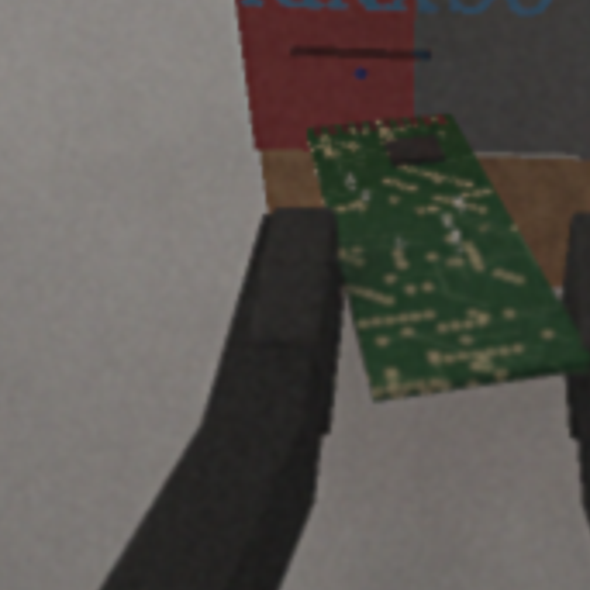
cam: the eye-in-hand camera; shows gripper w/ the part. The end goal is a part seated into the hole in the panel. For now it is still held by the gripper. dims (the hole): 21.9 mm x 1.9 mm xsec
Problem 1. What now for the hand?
Swing the part's rear end 10 deg to the left and 19 deg away from the viewer, pivoting on its tip. Move the part 4.0 mm to the left and 2.5 mm toward the viewer. Then push it straight in.
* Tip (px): (379, 124)
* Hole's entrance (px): (360, 53)
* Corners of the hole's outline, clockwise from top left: (288, 45), (431, 50), (430, 60), (289, 56)
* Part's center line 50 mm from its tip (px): (450, 298)
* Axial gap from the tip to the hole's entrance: 13.3 mm
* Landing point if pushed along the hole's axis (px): (384, 69)
